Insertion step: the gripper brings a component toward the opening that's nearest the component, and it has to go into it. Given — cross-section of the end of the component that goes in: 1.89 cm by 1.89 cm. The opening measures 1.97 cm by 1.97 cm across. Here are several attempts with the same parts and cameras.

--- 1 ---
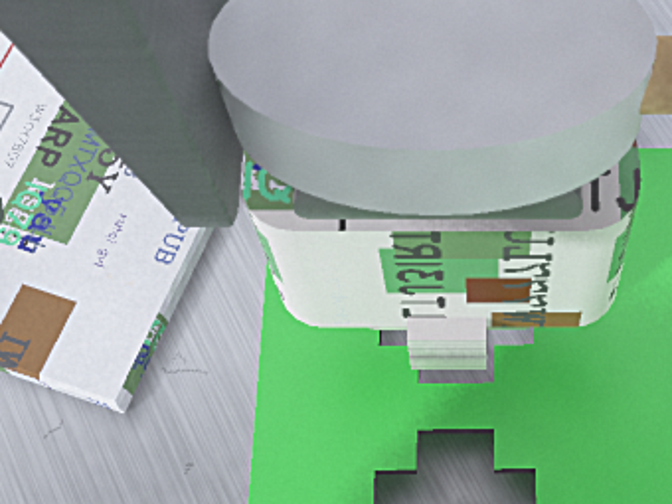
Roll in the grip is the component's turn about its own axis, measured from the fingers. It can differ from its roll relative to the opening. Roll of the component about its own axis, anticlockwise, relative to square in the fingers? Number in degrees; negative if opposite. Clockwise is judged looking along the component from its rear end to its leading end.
0
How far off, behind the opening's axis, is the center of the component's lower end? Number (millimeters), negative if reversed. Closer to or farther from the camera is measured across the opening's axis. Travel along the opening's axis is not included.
-2.7
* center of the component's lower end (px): (450, 297)
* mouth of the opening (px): (456, 310)

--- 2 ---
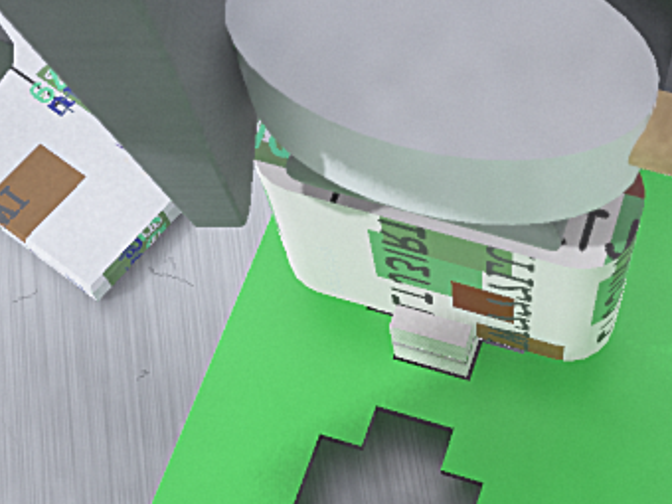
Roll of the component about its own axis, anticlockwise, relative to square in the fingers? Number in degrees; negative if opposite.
-17
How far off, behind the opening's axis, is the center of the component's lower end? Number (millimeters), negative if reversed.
-0.3
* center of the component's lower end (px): (455, 297)
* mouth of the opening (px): (456, 295)

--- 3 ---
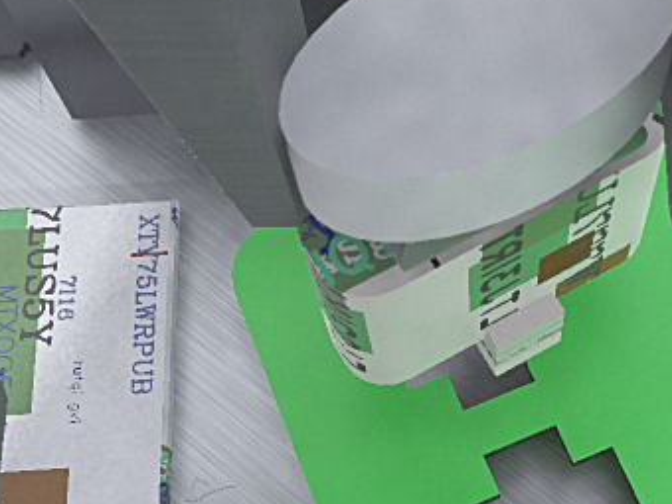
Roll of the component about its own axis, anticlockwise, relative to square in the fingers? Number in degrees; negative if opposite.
30
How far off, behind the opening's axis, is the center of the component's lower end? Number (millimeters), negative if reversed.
1.3
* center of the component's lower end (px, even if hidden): (487, 297)
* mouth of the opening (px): (467, 326)

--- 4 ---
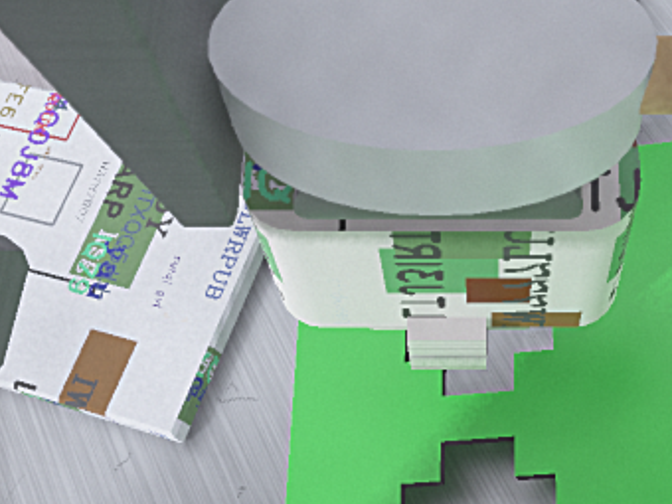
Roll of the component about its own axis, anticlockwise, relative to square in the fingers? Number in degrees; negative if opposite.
0
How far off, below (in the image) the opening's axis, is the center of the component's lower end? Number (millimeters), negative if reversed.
2.3
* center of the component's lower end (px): (450, 297)
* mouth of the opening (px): (478, 321)

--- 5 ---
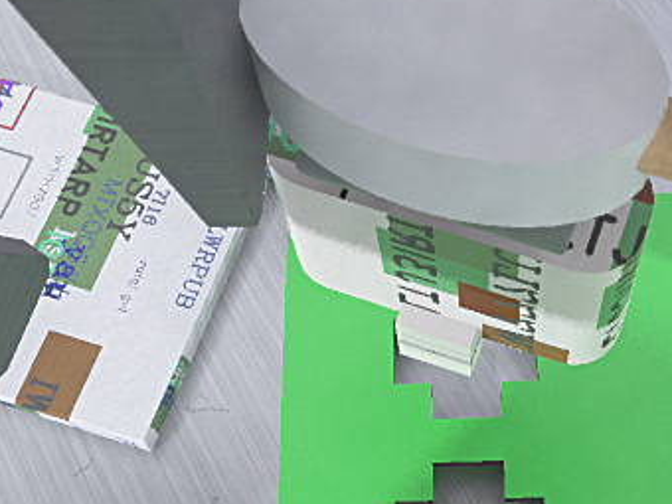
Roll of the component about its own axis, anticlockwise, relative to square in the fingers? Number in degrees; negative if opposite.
-19
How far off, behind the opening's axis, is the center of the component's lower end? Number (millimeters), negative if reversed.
-2.1
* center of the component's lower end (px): (462, 297)
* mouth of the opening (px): (465, 349)

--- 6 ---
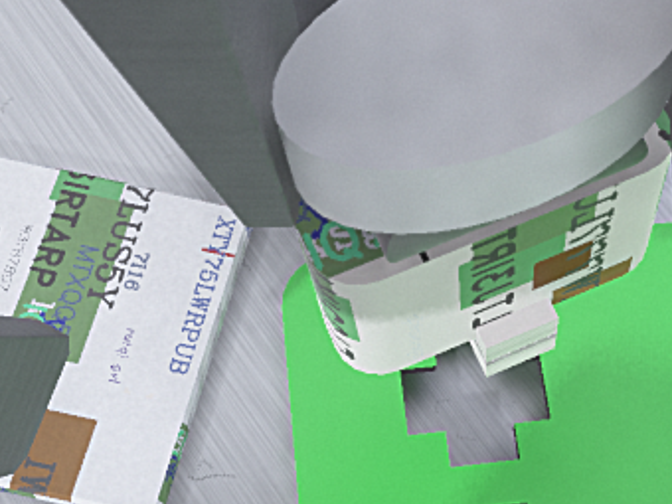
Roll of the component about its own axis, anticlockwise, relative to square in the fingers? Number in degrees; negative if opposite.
24
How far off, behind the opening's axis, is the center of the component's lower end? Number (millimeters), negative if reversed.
3.0
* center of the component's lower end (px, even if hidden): (487, 297)
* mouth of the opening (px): (475, 394)

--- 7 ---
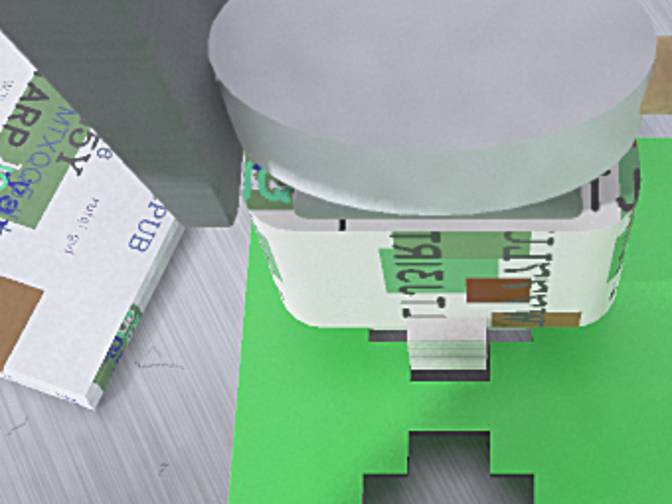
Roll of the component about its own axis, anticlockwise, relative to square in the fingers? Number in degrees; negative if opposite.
0
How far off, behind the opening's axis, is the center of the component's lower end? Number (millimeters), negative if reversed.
0.0
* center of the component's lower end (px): (450, 297)
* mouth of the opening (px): (450, 305)
